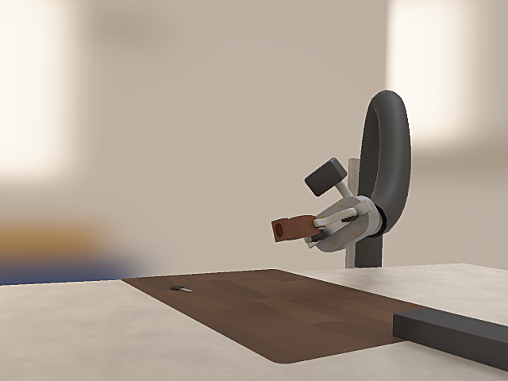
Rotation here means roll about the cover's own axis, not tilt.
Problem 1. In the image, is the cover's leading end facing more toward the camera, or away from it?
Toward
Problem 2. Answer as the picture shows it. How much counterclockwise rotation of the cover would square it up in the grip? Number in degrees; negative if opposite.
16.7
